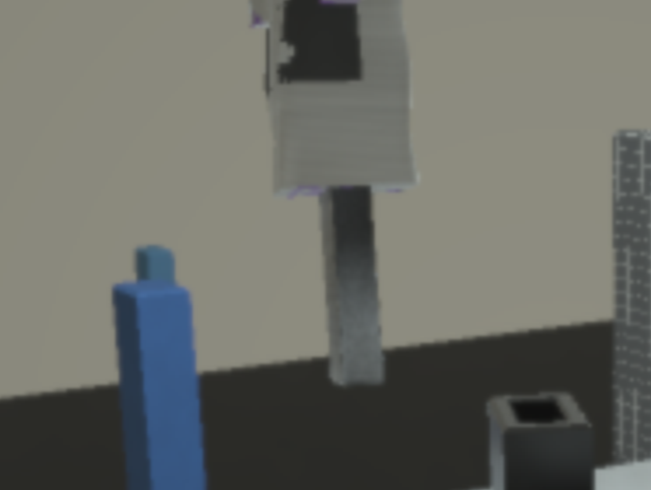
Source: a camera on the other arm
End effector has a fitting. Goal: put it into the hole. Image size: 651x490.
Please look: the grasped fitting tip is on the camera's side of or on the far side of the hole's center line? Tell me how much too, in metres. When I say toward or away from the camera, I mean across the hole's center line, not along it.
0.001 m to the camera's side
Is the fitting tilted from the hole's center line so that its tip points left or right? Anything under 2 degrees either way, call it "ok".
ok
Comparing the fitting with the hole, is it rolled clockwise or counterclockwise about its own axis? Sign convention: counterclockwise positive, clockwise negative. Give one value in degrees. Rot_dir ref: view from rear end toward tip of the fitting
+7
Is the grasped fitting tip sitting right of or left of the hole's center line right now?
left
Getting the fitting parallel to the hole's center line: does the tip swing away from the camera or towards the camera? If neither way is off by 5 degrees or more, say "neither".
away
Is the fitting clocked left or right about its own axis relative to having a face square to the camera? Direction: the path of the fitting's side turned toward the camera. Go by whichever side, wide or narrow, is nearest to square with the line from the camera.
right
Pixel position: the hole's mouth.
[538, 409]
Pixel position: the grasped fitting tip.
[357, 382]
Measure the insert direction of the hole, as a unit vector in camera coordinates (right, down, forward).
[0.02, 0.97, 0.23]
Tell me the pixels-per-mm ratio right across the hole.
13.3
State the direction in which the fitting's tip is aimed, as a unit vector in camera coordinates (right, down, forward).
[0.05, 0.99, 0.10]
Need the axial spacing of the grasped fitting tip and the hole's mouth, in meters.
0.003
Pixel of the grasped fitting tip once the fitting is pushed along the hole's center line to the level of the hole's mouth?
[359, 418]
